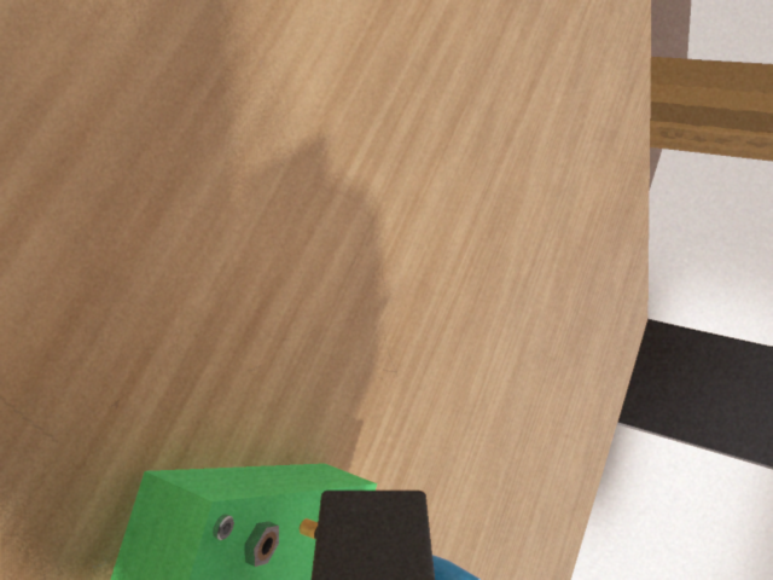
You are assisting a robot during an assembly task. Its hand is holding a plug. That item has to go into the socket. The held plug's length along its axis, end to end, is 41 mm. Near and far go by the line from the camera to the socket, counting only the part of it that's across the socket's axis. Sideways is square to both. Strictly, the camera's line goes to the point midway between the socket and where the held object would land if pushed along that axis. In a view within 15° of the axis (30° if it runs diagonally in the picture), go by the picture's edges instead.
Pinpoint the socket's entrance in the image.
[267, 545]

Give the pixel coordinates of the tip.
[302, 525]

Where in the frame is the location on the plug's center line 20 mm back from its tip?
[382, 555]

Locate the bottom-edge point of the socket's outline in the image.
[263, 554]

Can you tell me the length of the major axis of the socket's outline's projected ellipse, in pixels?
20

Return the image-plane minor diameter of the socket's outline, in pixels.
9

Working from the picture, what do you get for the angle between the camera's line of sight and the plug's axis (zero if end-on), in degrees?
64.2

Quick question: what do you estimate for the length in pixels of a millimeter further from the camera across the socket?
2.1

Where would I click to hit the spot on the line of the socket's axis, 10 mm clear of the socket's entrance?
[303, 562]

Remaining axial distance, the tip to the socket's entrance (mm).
7.4 mm

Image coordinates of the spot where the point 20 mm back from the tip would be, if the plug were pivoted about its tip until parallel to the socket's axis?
[379, 559]

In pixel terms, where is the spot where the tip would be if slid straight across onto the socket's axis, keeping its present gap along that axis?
[293, 558]

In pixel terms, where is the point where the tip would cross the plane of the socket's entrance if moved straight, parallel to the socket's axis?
[275, 513]

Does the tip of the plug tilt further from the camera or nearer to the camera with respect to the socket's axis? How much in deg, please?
0.8° nearer

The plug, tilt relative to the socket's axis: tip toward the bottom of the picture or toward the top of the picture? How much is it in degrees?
2.8° down

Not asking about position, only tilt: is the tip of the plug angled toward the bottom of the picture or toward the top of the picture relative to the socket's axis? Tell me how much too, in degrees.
2.8° down

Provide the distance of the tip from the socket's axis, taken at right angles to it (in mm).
7.4
